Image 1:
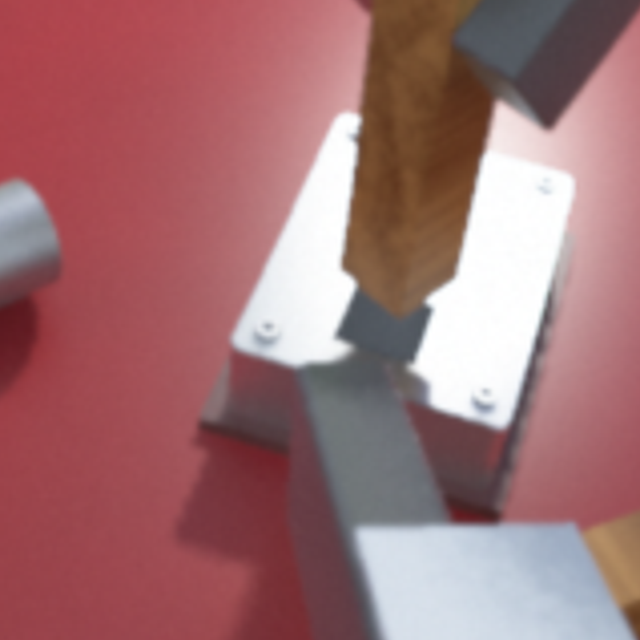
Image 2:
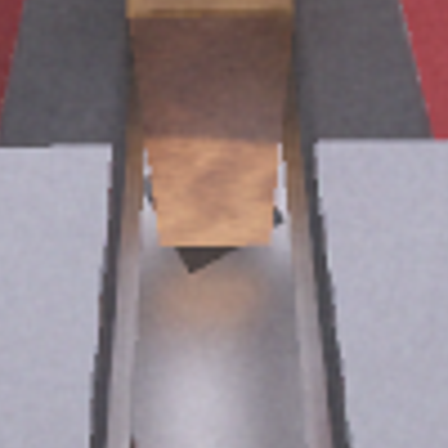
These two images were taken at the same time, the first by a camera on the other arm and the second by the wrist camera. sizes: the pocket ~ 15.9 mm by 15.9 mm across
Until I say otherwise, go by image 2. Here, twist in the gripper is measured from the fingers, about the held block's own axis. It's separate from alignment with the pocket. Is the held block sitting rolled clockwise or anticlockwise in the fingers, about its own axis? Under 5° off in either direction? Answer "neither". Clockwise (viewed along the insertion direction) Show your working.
Across its tip, its midline runs from [163, 194] to [265, 192]
Square in the fingers, that would run from [163, 194] to [265, 192]
So it's rolled about 0°
Final answer: neither
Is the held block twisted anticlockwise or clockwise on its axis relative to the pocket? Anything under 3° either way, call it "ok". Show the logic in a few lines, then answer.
Across its tip, its midline runs from [163, 194] to [265, 192]
Matched to the pocket, that would run from [170, 217] to [258, 169]
So it's rolled about 29° clockwise
Final answer: clockwise
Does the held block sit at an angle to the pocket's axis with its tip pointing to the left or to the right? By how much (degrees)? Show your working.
Tip at [214, 193]
50 mm back along its center line: [212, 64]
If it were straight, that would be at [221, 77]
The difference has a component of 9.6 px to the left
At about 9.0 px/mm, that's 9.6 / 9.0 = 1.1 mm
Its rear end leans asin(1.1 / 50) = 1° that way, so its tip points to the right
Final answer: right, 1°
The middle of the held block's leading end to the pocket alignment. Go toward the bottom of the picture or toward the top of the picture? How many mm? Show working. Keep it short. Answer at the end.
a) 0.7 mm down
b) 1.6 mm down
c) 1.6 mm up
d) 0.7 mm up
Tip at [214, 193], pocket at [211, 201]
Gap along the axis ≈ 10.0 mm
Pushed straight in, it lands at [213, 211]
Its miss has a component of 10.4 px toward the bottom of the picture
Scale that way ≈ 6.7 px/mm
Offset = 10.4 / 6.7 = 1.6 mm
Final answer: c
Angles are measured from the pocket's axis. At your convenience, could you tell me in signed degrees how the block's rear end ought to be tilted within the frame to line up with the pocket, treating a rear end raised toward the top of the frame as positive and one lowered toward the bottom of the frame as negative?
-2°
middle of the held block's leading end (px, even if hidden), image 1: [397, 277]
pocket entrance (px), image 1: [385, 322]
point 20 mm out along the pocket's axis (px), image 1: [400, 238]
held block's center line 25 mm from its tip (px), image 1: [417, 169]
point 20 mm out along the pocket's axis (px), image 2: [213, 163]
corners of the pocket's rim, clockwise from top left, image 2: [136, 180], [231, 129], [286, 221], [190, 274]
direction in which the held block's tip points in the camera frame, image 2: [0.03, 0.37, 0.93]
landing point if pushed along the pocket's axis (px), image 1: [389, 317]
